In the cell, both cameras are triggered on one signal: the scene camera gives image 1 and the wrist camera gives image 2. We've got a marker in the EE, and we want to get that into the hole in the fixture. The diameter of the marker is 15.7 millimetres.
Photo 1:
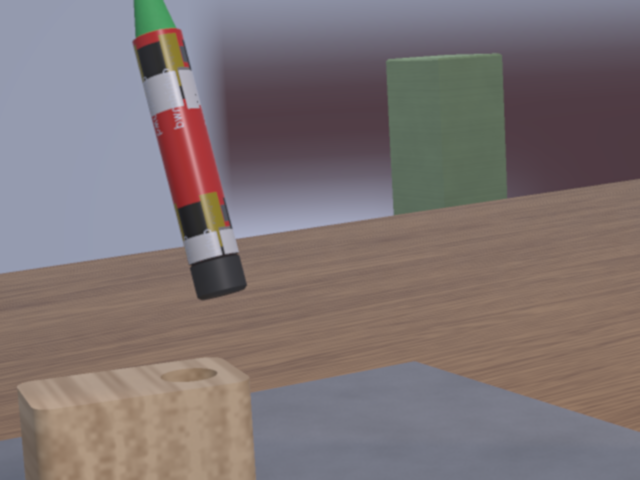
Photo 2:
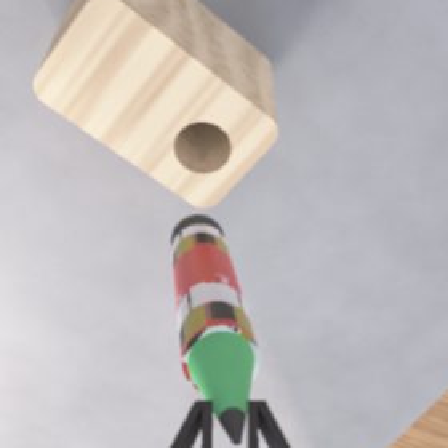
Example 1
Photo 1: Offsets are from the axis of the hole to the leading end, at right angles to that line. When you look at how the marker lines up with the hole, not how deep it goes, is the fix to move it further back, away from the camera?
Yes

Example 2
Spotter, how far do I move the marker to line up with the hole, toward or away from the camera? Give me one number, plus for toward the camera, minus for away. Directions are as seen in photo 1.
-10.1 mm

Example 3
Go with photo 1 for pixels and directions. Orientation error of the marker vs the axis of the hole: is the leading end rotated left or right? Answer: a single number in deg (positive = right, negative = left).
+10

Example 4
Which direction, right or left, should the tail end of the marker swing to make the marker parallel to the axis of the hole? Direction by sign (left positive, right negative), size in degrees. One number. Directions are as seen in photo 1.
-10

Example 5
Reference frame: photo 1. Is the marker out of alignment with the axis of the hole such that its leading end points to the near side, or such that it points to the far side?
near side

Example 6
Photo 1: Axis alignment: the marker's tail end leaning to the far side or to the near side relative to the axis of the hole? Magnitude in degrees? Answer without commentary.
far side, 14 degrees

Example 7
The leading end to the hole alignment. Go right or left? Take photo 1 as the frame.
left

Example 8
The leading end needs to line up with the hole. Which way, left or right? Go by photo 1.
left

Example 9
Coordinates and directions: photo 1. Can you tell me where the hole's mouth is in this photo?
[189, 375]

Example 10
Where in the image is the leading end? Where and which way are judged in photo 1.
[223, 294]

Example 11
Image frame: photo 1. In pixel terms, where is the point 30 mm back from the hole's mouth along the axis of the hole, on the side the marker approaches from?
[182, 280]

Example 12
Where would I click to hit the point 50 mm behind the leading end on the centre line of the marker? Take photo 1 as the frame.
[182, 136]

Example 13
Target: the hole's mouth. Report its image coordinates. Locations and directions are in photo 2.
[202, 148]

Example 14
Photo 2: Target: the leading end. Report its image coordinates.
[197, 239]

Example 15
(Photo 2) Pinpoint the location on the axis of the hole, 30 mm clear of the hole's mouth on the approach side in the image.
[200, 199]

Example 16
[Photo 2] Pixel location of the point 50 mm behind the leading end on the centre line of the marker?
[209, 302]

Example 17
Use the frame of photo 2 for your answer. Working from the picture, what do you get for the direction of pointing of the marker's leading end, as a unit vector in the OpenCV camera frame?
[-0.12, -0.37, 0.92]

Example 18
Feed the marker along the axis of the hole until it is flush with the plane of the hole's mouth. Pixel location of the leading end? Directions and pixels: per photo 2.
[199, 192]

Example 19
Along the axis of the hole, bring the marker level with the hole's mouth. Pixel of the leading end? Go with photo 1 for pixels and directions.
[228, 379]
